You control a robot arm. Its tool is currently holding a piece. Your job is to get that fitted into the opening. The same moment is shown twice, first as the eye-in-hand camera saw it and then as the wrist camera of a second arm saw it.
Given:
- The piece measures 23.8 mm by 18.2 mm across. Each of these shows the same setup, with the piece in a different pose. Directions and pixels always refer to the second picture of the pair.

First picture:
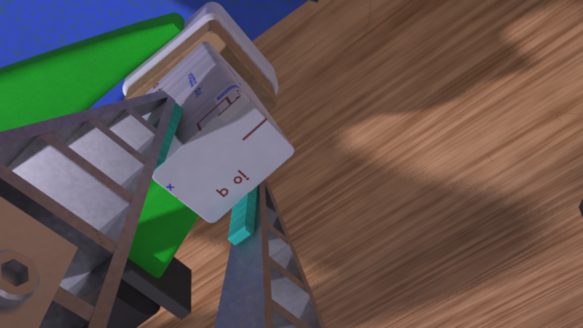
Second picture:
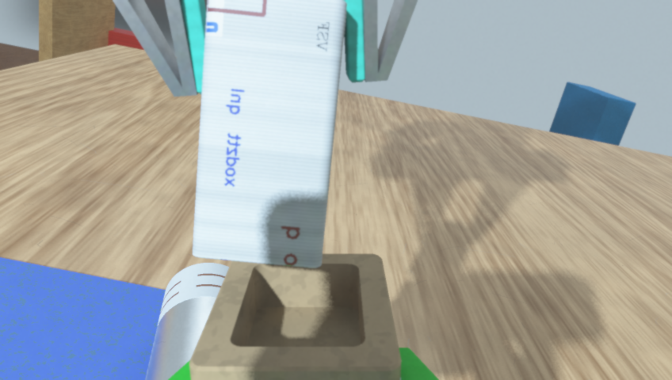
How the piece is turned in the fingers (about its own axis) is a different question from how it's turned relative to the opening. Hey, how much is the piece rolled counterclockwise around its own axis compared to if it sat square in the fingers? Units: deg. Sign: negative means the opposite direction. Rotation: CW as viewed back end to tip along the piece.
-3
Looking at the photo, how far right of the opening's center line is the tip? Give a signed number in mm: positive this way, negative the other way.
-5.4
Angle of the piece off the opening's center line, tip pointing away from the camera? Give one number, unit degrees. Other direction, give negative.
-10
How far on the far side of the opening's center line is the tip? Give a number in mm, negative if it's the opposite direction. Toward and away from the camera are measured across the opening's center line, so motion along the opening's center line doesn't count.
+4.1
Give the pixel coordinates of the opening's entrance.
[302, 299]
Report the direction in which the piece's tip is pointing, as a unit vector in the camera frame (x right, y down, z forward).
[-0.10, 0.98, 0.15]

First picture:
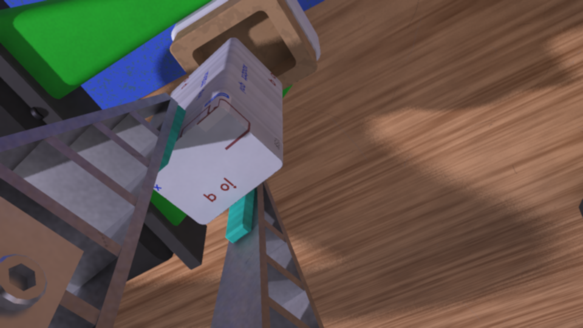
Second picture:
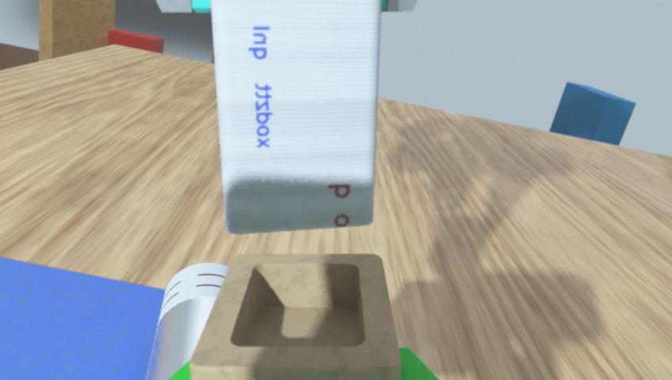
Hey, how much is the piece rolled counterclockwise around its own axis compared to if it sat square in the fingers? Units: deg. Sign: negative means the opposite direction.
0
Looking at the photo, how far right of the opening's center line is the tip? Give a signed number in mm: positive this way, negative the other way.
-1.2
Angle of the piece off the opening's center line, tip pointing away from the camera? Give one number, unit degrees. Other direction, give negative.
0
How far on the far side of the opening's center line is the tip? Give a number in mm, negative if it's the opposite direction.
-3.5
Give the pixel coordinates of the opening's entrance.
[302, 299]
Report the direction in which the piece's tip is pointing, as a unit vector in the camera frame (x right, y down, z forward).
[-0.01, 0.95, 0.33]

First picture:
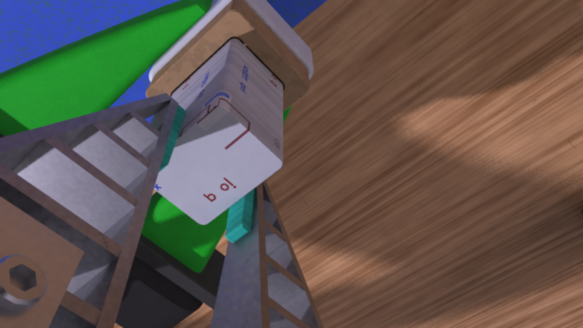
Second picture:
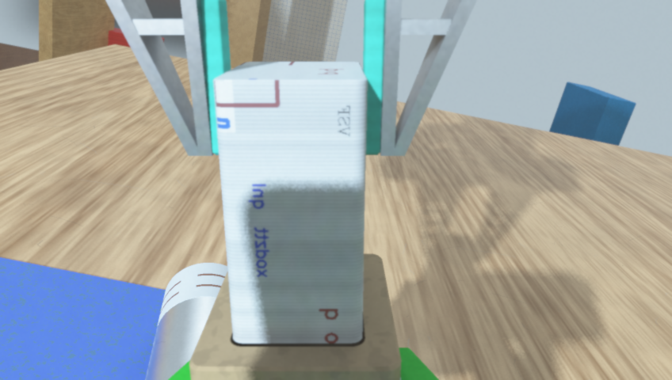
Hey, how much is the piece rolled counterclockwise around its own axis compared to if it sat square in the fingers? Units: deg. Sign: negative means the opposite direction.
0
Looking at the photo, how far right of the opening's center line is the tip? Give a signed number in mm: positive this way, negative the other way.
0.0
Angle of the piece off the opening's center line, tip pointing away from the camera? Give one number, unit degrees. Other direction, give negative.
0
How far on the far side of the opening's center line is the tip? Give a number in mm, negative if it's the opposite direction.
0.0
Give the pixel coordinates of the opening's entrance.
[302, 299]
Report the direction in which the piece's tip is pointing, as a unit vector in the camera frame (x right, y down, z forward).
[0.00, 0.95, 0.33]

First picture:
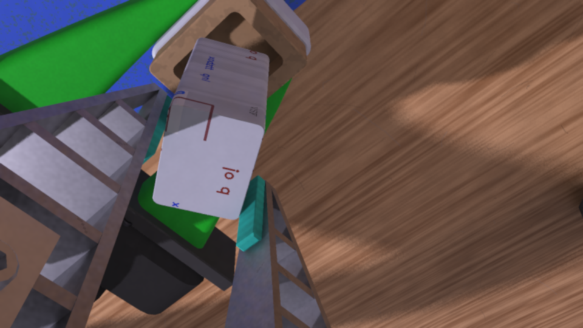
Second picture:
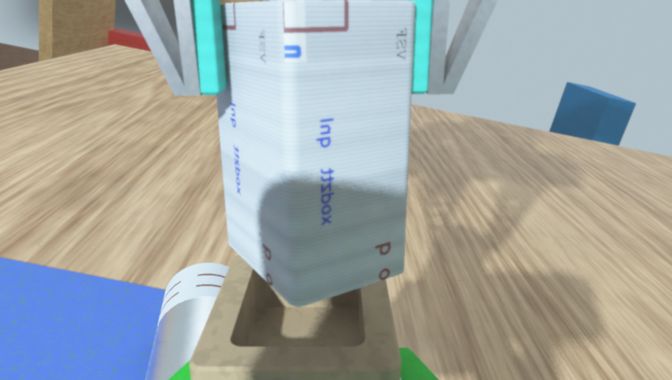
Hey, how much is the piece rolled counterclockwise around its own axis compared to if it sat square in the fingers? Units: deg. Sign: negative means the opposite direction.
+32
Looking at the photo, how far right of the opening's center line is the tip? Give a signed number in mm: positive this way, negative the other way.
+1.5
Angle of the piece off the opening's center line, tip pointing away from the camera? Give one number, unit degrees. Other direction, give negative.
0
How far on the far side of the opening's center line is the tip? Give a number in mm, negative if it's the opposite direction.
-2.1
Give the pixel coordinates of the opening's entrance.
[302, 299]
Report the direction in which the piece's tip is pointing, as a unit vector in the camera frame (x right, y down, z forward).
[0.01, 0.94, 0.33]

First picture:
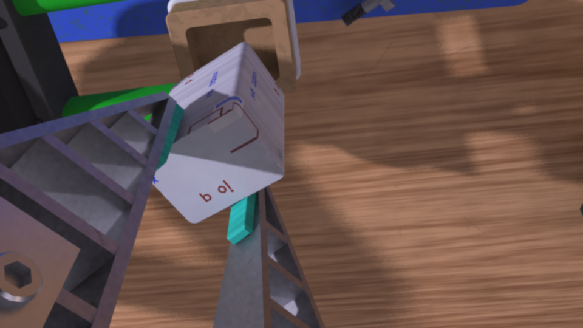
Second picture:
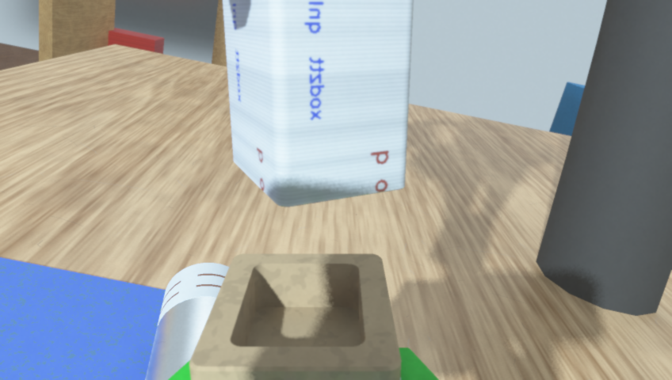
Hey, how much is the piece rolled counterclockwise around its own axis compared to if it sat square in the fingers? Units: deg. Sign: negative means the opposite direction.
-10
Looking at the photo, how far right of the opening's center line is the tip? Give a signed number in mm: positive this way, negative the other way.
+2.0
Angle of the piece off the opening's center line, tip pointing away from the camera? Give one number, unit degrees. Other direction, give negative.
0
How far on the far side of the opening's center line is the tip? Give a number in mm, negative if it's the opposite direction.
-0.2
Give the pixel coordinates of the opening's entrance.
[302, 299]
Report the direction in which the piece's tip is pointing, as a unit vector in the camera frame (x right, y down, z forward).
[0.00, 0.95, 0.33]
